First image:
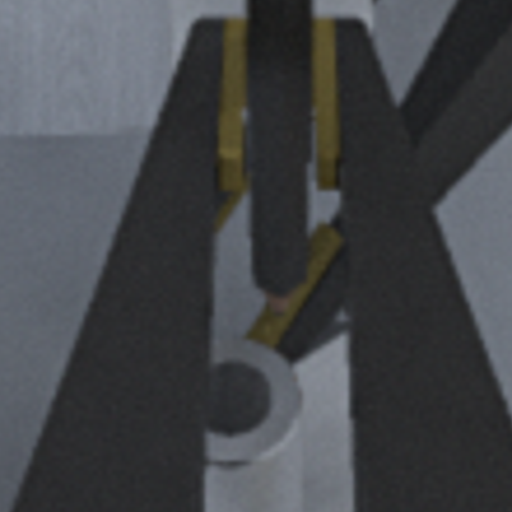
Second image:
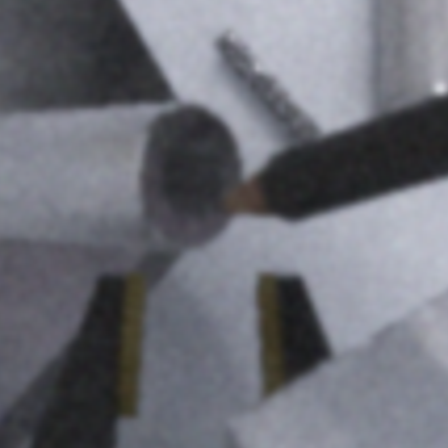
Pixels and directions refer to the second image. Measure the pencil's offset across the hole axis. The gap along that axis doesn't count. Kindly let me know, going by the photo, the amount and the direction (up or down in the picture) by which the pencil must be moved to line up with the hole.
Up, 4 mm
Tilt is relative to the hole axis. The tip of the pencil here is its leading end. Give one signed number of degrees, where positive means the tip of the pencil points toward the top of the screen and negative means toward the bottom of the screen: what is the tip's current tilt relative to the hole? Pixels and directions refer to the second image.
-13
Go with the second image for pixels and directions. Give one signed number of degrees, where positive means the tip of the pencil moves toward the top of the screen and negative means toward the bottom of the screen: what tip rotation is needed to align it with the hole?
13
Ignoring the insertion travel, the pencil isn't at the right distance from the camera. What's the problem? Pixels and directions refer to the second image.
It's too close to the camera.
